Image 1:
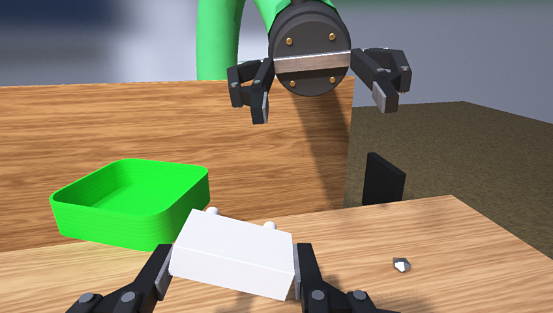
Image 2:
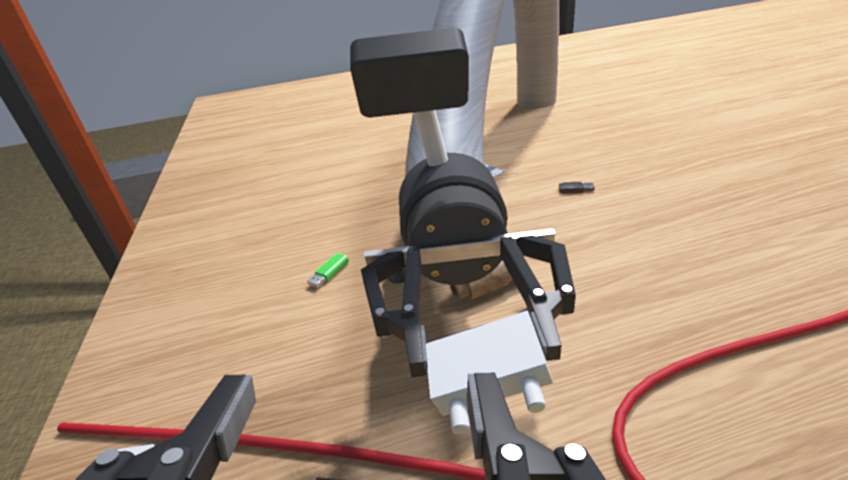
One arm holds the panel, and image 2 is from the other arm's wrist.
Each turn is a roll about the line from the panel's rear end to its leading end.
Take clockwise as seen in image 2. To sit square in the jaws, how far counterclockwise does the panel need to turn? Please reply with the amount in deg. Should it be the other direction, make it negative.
-17

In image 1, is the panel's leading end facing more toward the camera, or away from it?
away
